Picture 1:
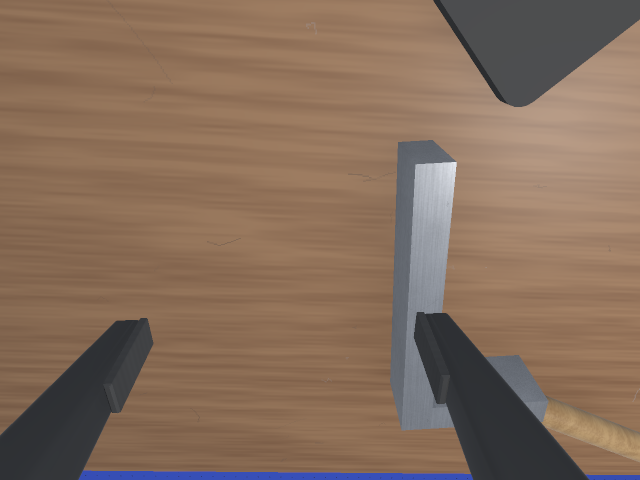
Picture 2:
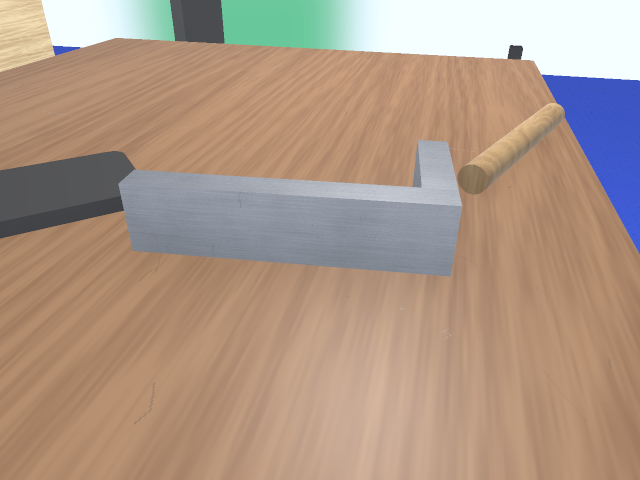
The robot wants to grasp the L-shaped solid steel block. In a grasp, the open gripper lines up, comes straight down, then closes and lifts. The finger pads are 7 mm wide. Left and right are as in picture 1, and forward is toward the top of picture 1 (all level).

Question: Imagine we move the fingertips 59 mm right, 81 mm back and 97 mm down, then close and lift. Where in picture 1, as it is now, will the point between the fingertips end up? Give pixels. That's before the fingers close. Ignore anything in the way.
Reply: [415, 330]

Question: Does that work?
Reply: Yes
